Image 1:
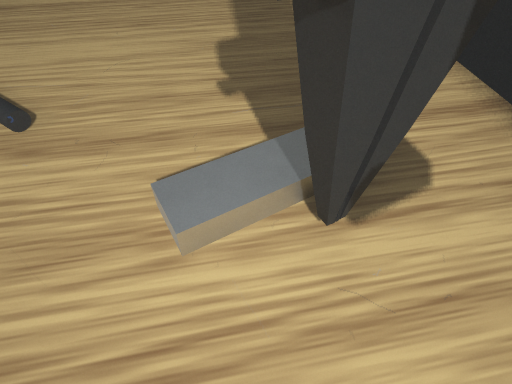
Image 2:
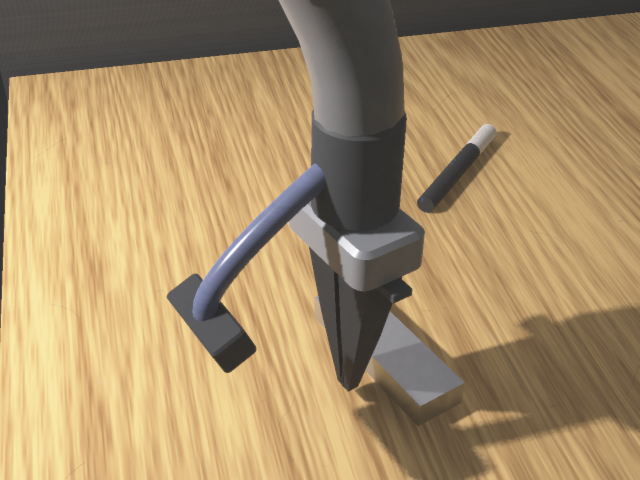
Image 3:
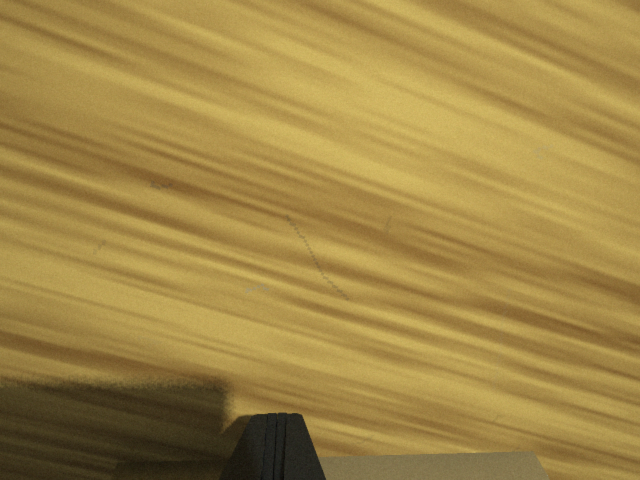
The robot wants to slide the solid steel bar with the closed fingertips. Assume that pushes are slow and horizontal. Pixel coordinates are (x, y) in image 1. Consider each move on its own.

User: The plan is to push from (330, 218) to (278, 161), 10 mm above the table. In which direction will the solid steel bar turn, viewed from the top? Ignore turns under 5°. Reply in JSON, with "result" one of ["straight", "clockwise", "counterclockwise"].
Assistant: {"result": "counterclockwise"}

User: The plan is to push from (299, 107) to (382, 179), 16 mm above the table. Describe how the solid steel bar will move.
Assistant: It slides, and turns clockwise by about 40° (seen from above).

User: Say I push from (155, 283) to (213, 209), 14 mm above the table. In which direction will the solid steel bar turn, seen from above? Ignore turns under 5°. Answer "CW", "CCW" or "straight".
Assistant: CW

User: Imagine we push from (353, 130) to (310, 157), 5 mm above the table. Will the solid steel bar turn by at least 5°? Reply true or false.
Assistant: false

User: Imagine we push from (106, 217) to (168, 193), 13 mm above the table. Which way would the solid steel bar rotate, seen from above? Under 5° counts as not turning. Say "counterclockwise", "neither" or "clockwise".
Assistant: neither

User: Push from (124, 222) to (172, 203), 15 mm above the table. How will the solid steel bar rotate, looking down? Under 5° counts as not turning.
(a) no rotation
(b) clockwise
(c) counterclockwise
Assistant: a
